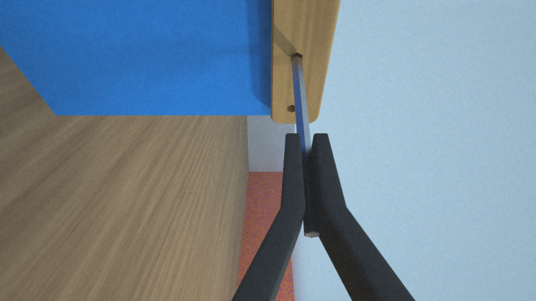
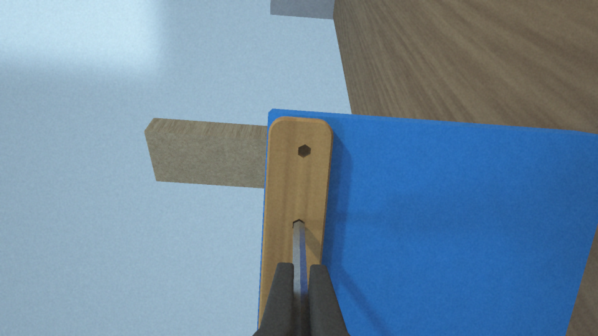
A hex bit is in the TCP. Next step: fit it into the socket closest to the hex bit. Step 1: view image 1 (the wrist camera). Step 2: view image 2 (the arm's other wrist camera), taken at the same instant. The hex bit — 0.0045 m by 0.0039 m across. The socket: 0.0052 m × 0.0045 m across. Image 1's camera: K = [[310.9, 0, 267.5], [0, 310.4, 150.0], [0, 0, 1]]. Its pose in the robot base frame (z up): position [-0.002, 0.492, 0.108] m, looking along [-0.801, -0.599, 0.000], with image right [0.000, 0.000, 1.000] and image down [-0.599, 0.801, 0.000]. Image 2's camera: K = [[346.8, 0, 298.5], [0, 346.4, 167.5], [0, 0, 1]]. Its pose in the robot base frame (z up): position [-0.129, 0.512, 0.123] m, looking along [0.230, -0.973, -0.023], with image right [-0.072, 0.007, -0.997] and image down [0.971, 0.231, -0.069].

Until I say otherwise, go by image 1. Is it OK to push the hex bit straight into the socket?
Yes. It's lined up and straight, so slide it straight in.

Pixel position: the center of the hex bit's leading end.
[296, 60]

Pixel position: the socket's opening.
[296, 57]

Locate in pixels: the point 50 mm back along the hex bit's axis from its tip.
[306, 167]

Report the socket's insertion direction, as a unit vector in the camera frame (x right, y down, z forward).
[0.00, -0.80, 0.60]

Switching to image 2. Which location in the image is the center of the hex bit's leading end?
[298, 226]

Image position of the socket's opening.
[298, 225]

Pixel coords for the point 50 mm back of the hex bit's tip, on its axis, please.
[300, 312]

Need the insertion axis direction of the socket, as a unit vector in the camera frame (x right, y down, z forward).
[-0.01, -0.23, 0.97]

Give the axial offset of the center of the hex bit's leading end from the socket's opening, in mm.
1.5 mm

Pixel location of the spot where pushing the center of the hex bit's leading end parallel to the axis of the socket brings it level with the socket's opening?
[298, 224]

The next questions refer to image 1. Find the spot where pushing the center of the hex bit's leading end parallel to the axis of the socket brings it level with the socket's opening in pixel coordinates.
[296, 58]
